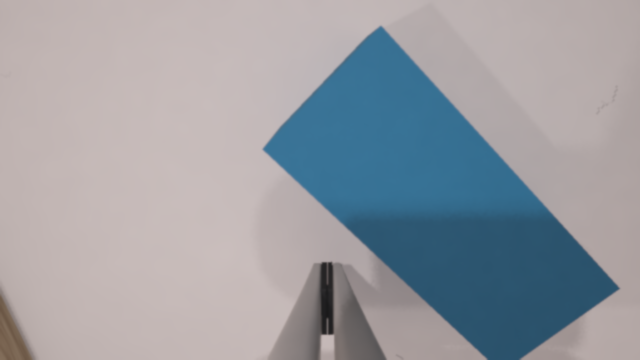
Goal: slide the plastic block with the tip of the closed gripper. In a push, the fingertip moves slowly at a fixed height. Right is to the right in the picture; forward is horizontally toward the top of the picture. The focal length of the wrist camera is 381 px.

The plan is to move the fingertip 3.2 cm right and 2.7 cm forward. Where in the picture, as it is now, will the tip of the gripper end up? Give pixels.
[419, 215]

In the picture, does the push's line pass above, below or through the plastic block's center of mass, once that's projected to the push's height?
Below it

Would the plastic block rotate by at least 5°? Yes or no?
Yes
